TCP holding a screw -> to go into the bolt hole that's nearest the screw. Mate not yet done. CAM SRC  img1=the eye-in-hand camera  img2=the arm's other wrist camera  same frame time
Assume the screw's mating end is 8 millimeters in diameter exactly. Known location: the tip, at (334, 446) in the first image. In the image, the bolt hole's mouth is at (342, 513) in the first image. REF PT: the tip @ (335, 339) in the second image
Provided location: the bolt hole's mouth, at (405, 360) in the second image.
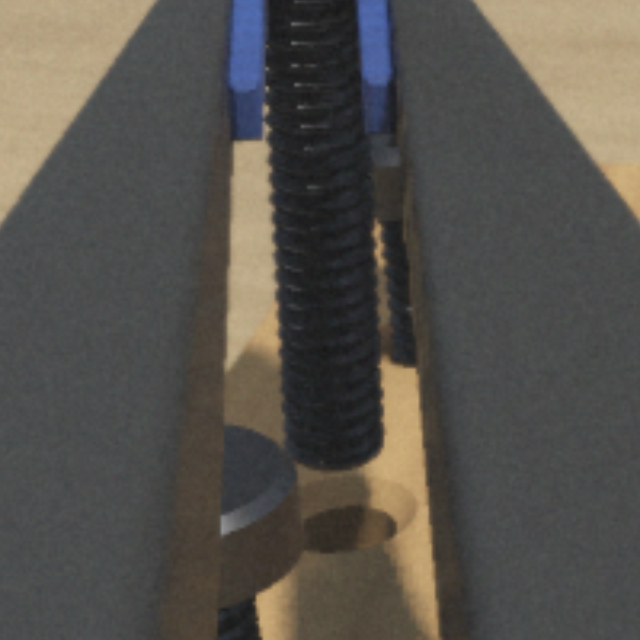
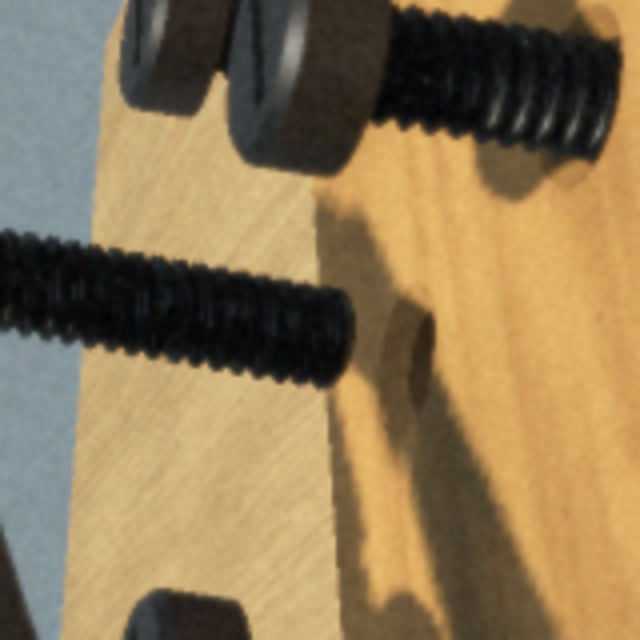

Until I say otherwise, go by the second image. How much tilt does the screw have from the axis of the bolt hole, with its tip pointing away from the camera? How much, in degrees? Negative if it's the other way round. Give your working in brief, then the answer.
If it were straight, the screw would be seen about 73° from end-on
It's seen about 68° from end-on
Its back end leans 73 - 68 = 5° towards the camera, so its tip points away from the camera
Answer: 5
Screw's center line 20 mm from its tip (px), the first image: (323, 214)
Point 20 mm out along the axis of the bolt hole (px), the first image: (312, 277)
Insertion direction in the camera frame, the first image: [0.12, 0.95, 0.28]
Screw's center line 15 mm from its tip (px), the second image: (142, 305)
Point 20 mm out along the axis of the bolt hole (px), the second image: (140, 316)
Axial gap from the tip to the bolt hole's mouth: 5.2 mm
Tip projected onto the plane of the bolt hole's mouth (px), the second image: (403, 351)
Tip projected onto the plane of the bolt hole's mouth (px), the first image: (342, 506)
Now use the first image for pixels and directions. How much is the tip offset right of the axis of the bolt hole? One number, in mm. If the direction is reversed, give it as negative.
0.1
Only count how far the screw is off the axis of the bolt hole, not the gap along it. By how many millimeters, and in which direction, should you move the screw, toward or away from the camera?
1.0 mm toward the camera
